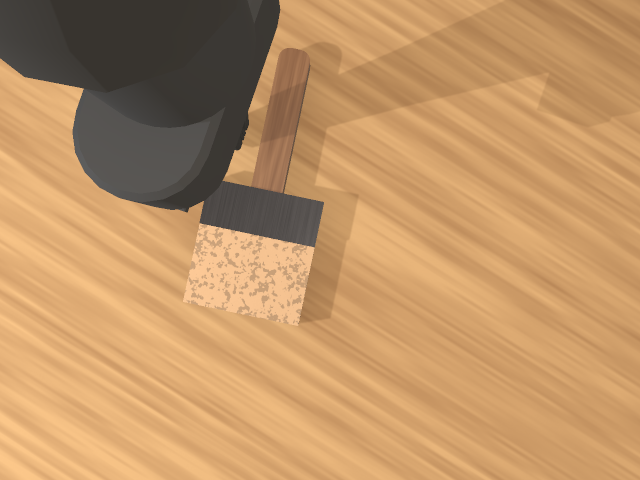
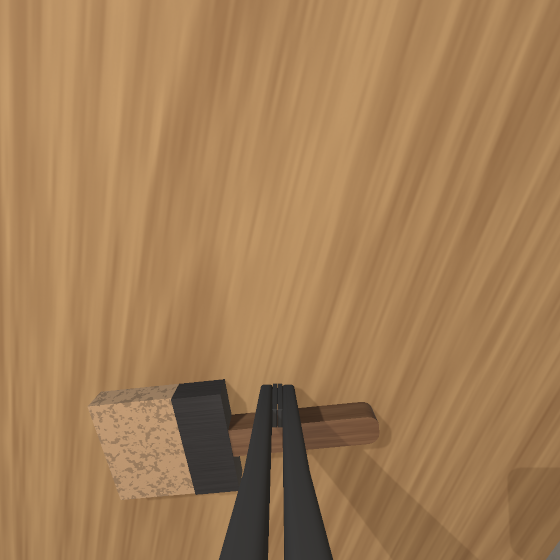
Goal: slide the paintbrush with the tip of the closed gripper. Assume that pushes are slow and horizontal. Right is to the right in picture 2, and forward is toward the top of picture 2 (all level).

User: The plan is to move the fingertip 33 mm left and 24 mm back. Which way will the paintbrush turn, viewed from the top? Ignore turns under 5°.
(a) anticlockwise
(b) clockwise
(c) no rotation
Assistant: c
